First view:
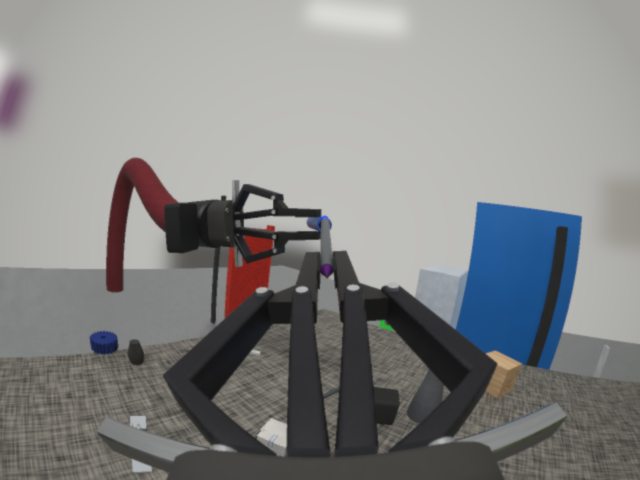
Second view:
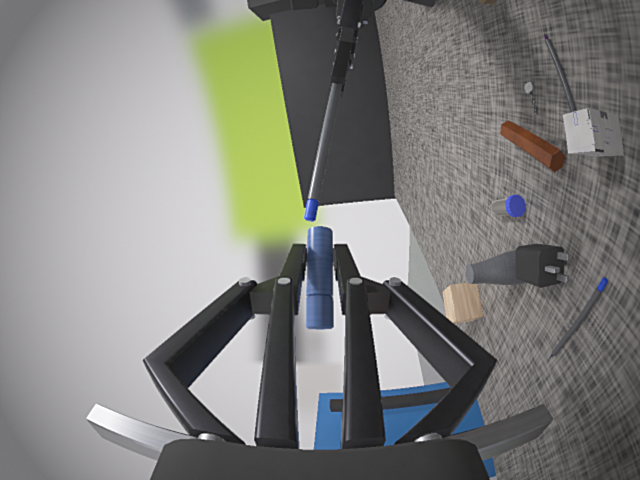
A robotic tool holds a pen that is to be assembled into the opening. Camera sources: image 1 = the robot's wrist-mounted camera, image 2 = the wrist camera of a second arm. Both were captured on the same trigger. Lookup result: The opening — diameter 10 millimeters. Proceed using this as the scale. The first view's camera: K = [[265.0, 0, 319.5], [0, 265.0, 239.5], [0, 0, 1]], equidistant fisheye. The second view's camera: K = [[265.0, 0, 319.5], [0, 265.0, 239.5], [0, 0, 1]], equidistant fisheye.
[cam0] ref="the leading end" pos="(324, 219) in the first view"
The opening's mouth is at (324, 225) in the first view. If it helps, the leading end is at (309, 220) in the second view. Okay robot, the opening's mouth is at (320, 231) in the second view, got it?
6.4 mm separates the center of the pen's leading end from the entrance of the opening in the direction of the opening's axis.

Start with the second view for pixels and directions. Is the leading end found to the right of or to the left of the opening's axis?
left
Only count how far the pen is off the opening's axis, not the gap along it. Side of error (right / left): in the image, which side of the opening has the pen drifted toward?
Left
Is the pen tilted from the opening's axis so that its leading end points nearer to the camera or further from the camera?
further
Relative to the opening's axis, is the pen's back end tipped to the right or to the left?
right
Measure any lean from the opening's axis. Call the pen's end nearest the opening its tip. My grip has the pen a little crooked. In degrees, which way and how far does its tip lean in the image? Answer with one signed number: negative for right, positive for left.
10°
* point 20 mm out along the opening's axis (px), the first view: (330, 226)
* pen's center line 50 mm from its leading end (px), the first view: (325, 234)
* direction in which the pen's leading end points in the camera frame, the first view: [0.01, -0.30, 0.96]
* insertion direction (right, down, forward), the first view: [-0.23, -0.12, 0.97]
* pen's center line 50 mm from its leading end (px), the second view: (324, 145)
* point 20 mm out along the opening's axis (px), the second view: (320, 201)
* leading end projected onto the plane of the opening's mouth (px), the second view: (309, 230)
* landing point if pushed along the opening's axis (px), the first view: (323, 218)
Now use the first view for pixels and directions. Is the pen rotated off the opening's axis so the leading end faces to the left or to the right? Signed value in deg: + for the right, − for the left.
13
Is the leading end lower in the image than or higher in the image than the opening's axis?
higher
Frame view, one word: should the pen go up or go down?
down
